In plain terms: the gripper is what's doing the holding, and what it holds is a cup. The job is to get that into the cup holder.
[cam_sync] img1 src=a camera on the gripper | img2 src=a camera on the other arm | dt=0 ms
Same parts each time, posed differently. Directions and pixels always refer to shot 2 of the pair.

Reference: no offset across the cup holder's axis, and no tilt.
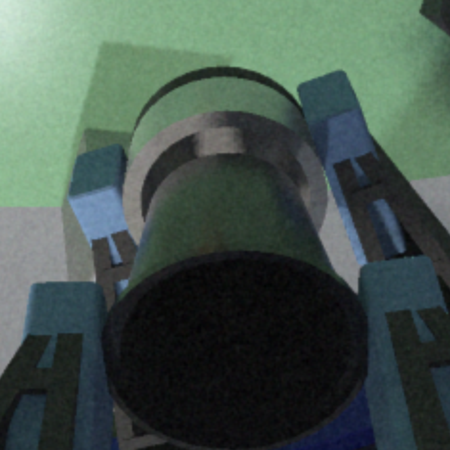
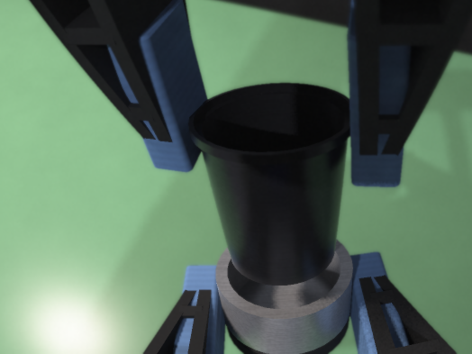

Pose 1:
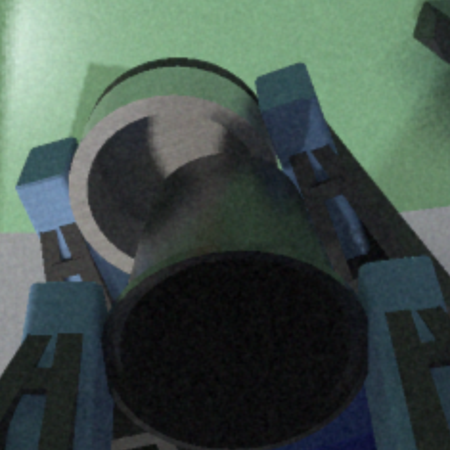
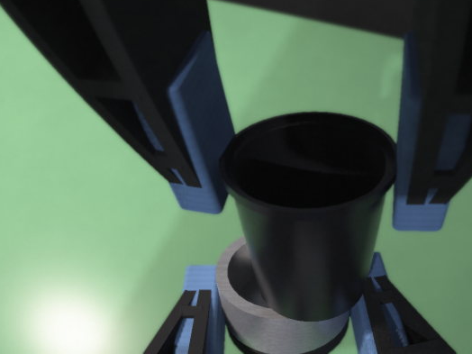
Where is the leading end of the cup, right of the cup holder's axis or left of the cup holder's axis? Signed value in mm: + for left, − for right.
-7

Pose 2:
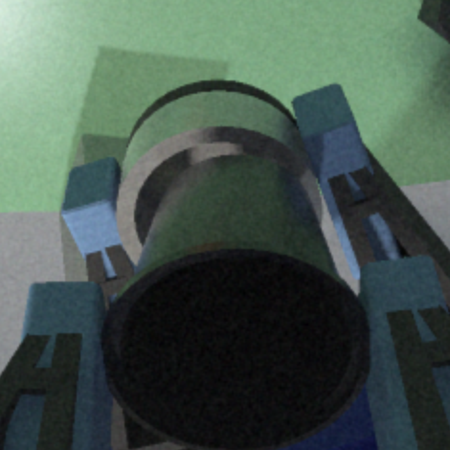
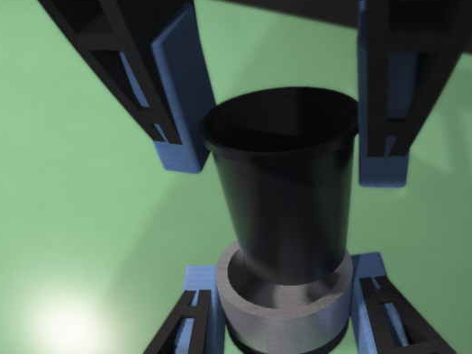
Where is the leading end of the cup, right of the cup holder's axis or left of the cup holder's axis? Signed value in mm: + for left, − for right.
-3
